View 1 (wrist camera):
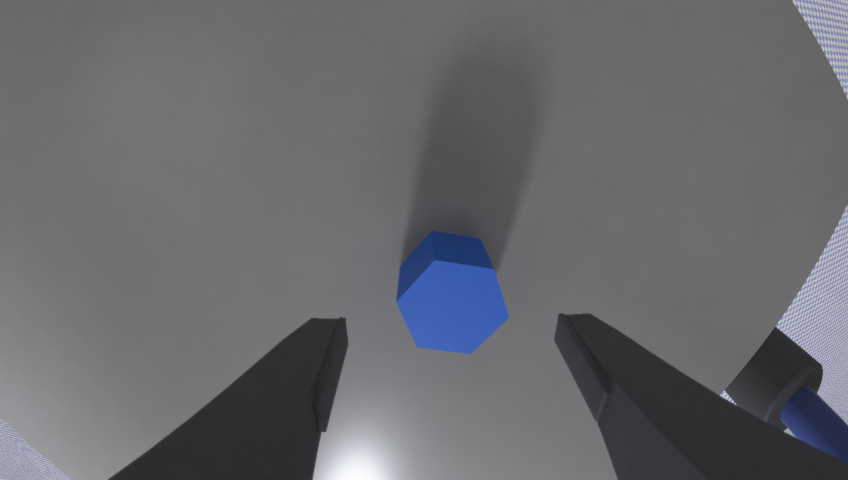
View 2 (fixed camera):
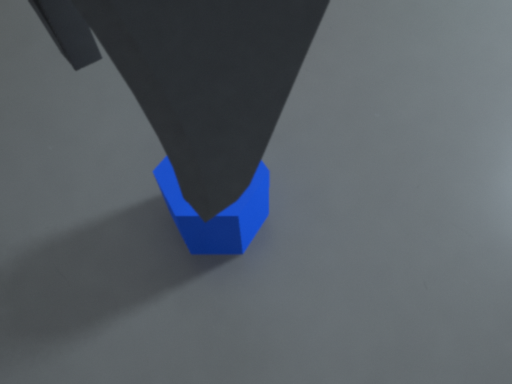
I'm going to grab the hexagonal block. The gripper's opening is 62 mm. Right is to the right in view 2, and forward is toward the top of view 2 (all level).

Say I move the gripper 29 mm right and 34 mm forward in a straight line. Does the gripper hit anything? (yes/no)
no
